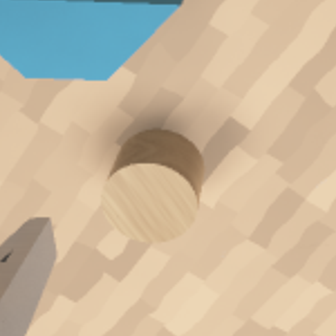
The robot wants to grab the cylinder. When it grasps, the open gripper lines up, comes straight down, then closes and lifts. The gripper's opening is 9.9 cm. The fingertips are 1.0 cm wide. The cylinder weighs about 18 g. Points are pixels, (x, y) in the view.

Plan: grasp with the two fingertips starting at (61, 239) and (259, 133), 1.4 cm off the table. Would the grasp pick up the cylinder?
Yes
